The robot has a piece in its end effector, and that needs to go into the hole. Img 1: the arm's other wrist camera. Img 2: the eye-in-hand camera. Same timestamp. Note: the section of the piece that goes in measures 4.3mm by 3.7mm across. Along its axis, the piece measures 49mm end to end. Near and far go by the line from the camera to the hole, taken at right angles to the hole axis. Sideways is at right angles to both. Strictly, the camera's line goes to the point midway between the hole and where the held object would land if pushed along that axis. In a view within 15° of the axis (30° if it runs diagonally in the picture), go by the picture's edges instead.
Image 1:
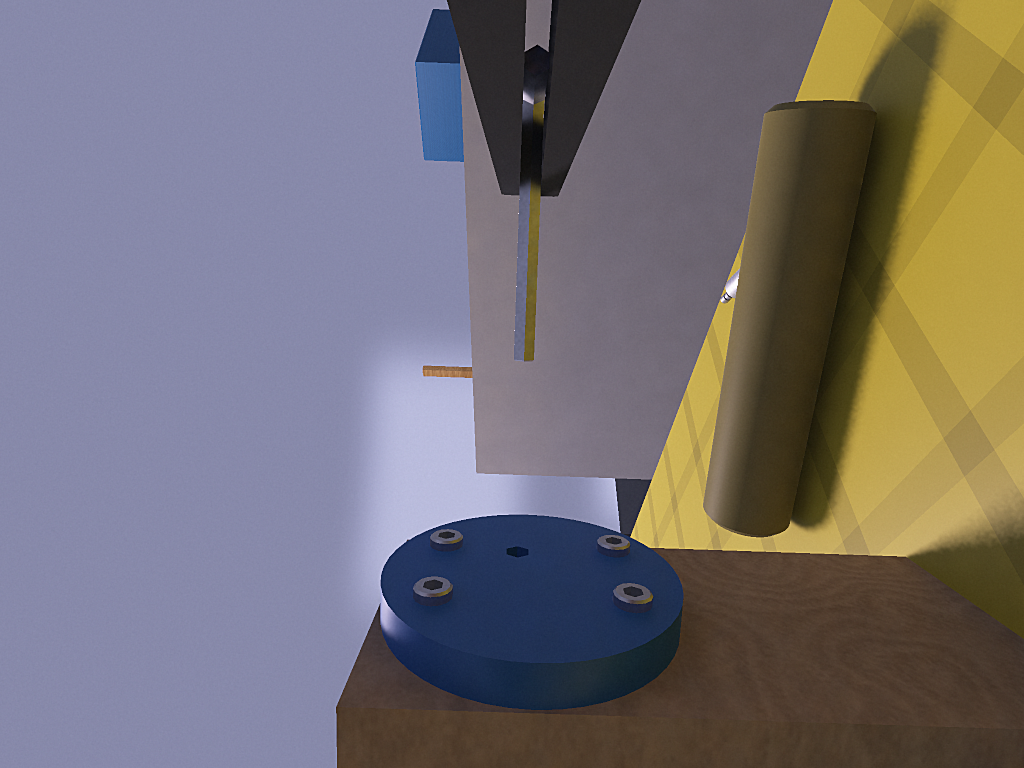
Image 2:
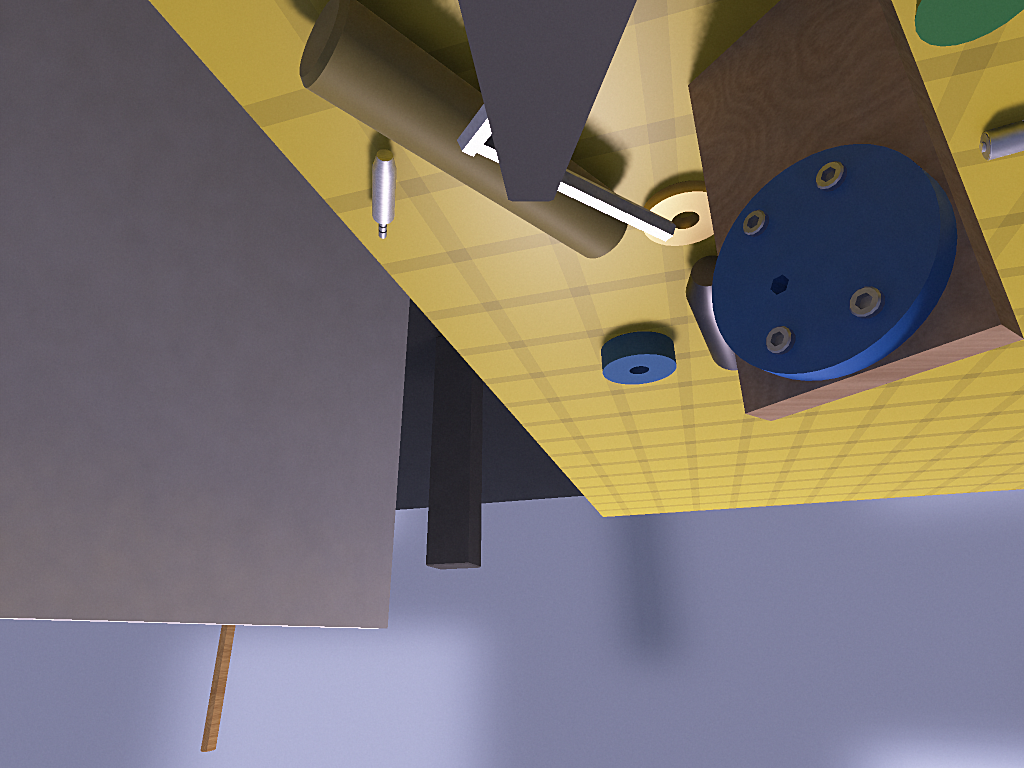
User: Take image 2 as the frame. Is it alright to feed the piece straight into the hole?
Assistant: Yes. It's lined up and straight, so guide it straight in.

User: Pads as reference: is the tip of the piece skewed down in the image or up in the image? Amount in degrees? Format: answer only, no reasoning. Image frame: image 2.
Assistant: 0°

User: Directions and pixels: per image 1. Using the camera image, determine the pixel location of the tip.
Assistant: x=523, y=360

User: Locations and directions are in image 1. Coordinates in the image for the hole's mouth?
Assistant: x=517, y=551

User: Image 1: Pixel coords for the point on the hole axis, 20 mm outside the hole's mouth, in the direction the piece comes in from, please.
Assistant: x=521, y=453

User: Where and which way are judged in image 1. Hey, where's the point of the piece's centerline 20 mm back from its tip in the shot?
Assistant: x=527, y=250

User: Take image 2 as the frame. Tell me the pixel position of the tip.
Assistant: x=669, y=231

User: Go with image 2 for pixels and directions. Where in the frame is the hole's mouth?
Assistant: x=779, y=284

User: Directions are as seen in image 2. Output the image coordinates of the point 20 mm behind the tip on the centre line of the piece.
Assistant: x=595, y=195

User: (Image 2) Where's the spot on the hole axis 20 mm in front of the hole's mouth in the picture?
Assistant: x=725, y=258

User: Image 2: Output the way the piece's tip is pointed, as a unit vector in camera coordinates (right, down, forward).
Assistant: [0.83, 0.21, 0.51]

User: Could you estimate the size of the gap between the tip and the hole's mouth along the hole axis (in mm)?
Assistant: 38

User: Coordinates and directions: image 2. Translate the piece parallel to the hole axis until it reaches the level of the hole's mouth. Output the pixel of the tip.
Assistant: x=779, y=285

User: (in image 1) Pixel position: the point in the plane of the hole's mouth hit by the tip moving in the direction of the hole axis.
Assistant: x=516, y=551

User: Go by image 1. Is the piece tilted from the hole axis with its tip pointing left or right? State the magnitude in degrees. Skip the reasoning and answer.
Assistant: 0°
